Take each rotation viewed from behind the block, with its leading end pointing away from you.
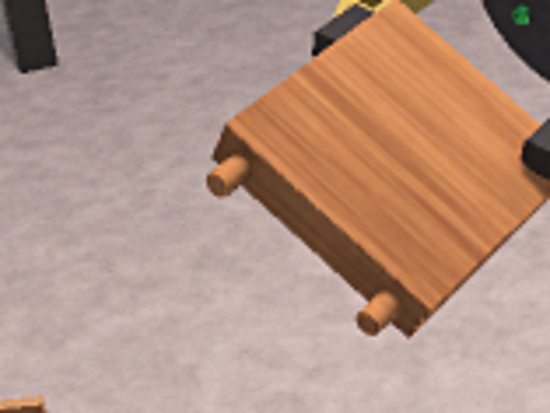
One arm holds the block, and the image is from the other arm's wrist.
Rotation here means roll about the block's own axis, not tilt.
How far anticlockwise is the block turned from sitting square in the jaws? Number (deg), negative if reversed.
18

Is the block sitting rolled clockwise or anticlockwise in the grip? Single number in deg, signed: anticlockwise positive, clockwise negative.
18
